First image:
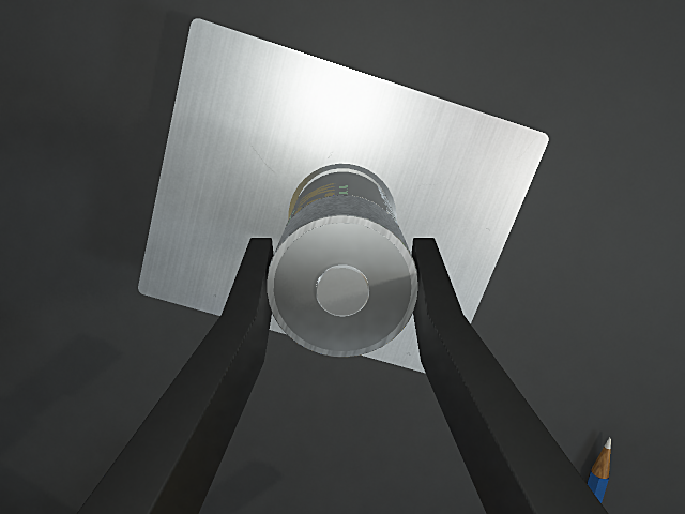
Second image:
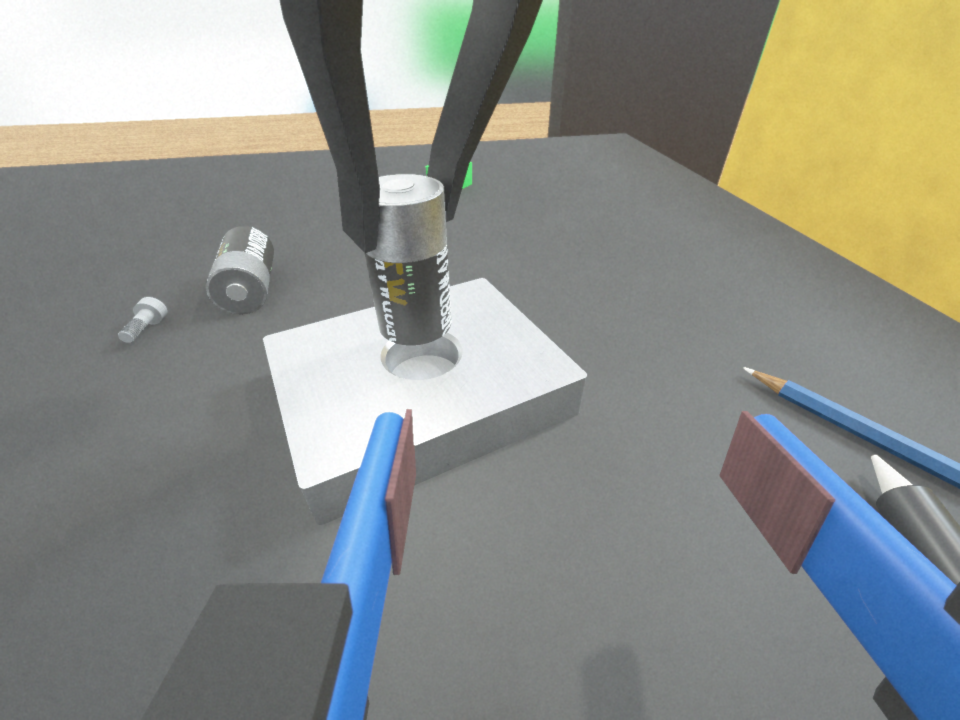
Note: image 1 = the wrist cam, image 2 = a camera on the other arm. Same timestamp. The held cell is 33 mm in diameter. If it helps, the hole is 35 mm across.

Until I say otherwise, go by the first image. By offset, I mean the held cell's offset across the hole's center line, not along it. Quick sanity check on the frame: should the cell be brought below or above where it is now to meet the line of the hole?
Below

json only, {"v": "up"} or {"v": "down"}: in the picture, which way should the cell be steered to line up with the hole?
{"v": "down"}

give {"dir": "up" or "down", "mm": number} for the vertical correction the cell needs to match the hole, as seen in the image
{"dir": "down", "mm": 2.4}
